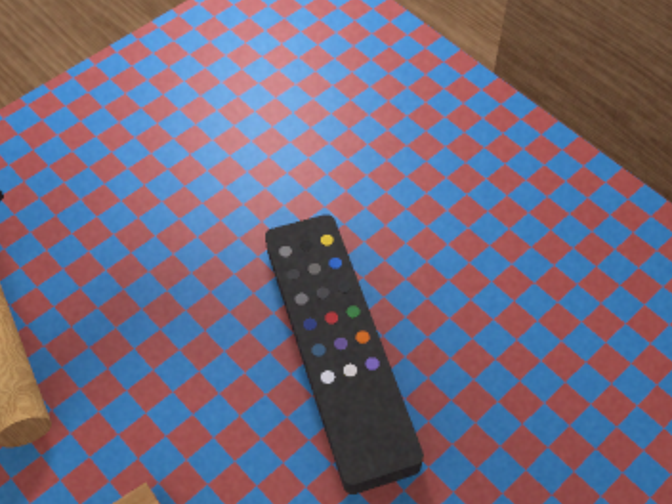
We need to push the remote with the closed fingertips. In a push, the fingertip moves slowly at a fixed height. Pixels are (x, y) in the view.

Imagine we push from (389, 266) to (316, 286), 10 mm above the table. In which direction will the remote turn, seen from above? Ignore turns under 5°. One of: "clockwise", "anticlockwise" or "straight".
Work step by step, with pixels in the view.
In the view, it goes mostly left.
The center of mass is at (338, 344).
The push's line passes above the center of mass.
Pushing left, above the center of mass, turns it counterclockwise.
Answer: anticlockwise
